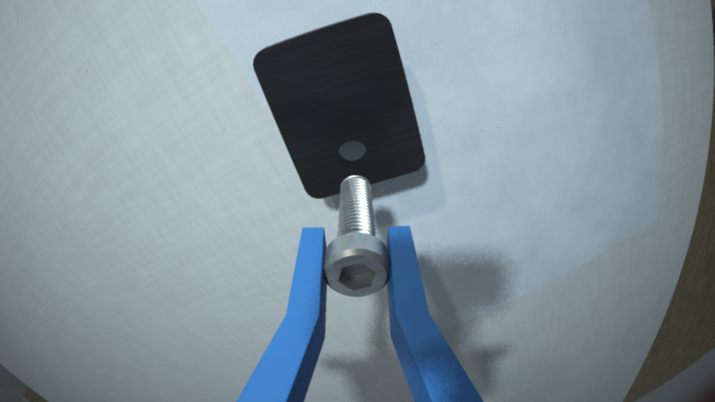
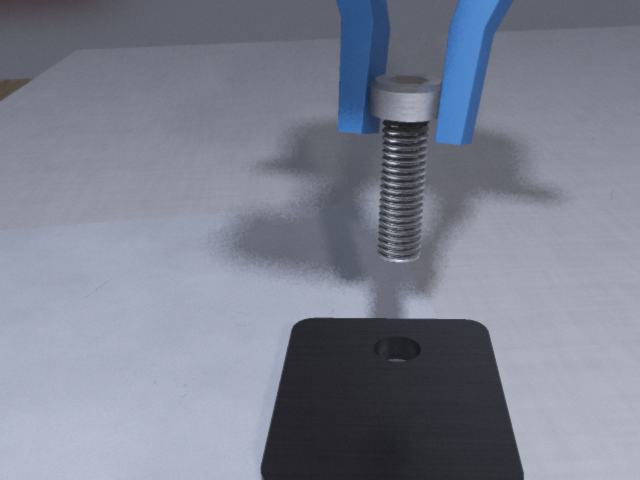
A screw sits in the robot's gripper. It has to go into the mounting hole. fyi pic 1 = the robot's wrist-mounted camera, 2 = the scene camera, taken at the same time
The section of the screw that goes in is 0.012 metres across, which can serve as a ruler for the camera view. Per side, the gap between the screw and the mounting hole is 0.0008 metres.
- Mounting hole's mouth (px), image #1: (352, 154)
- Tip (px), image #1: (355, 188)
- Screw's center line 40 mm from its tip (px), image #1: (356, 259)
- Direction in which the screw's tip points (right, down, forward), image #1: [-0.01, -0.54, 0.84]
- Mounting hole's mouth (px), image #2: (397, 348)
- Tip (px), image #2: (398, 254)
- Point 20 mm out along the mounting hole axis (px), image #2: (397, 286)
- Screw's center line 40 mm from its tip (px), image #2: (406, 109)
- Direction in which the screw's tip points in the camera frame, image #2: [-0.01, 0.91, 0.41]
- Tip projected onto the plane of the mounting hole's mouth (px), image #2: (397, 348)
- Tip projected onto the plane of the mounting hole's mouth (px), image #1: (352, 154)
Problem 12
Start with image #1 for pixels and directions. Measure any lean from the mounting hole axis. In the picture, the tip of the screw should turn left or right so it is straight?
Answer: left
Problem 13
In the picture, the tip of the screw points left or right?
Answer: right
